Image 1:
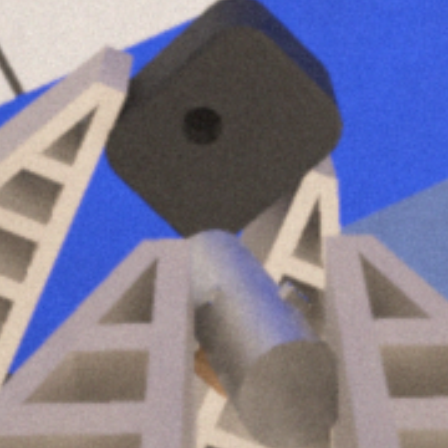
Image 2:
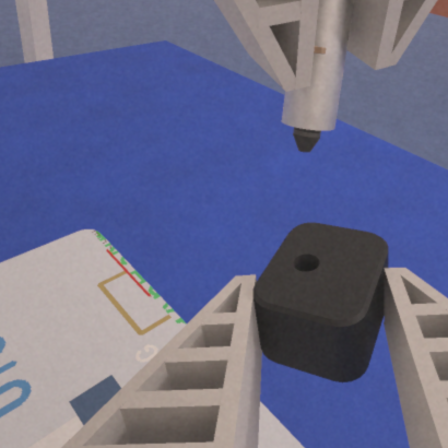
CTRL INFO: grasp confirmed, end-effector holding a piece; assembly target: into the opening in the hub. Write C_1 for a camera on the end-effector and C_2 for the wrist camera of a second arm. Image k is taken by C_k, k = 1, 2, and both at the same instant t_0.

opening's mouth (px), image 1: [201, 126]
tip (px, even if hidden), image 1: [198, 256]
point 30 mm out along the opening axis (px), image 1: [197, 234]
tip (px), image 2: [304, 151]
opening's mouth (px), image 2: [306, 262]
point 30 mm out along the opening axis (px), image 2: [295, 139]
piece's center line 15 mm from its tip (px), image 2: [315, 70]
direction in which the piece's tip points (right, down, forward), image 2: [-0.12, 0.97, 0.21]
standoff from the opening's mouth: 28.9 mm
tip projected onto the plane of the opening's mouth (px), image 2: [313, 271]
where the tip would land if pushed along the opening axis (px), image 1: [202, 148]

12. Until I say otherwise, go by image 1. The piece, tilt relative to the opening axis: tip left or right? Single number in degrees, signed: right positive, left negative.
-16

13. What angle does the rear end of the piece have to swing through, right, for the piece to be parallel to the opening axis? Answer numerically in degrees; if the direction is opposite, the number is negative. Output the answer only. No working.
-16

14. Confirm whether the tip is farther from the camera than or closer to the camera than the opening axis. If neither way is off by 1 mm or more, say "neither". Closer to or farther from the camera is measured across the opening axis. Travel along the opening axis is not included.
farther

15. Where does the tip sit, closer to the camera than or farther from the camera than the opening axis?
farther

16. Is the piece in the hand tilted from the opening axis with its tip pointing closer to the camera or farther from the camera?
farther
